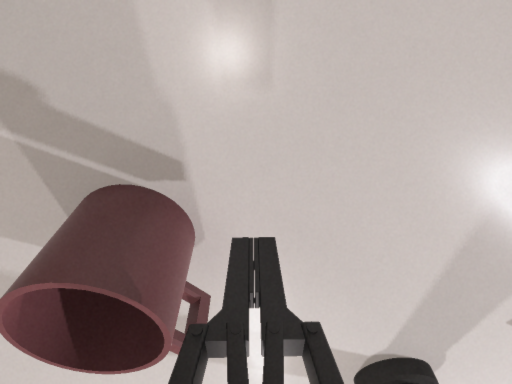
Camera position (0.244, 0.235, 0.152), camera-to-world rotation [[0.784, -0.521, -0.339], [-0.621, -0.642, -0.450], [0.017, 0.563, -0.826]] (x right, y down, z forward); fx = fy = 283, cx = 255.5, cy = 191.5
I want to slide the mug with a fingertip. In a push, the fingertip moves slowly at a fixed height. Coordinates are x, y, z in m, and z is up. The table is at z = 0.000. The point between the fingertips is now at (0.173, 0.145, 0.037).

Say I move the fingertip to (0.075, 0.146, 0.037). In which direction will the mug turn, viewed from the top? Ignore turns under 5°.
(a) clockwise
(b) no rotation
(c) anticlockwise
a

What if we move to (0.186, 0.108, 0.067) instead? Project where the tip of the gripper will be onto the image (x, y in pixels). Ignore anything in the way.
(318, 315)

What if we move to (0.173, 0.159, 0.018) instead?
(238, 209)

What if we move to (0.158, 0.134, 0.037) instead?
(245, 266)

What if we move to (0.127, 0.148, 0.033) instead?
(193, 271)

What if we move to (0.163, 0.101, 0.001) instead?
(279, 249)

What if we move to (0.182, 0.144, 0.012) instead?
(265, 210)

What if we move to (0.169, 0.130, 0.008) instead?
(262, 229)
